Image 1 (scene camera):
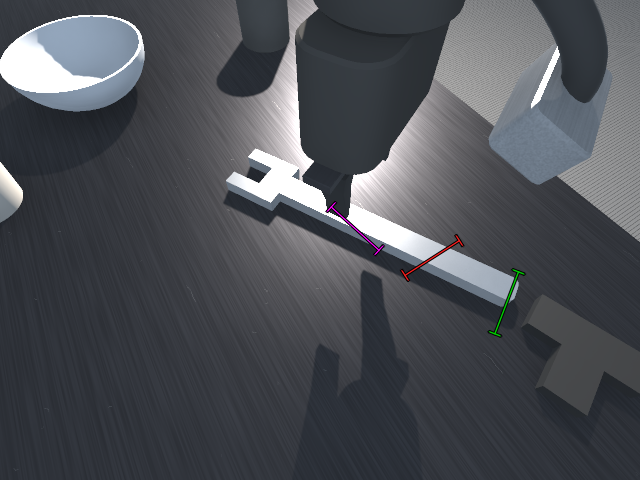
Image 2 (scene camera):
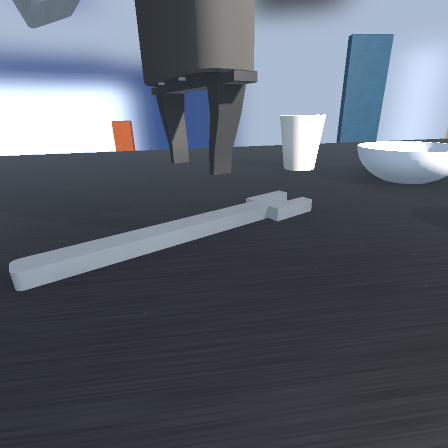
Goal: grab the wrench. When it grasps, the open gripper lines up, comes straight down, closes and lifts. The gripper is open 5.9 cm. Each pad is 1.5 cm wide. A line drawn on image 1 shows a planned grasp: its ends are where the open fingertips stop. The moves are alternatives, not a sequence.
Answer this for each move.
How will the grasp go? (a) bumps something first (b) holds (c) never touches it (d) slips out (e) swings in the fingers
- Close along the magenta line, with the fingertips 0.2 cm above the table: a
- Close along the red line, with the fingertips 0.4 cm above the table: e
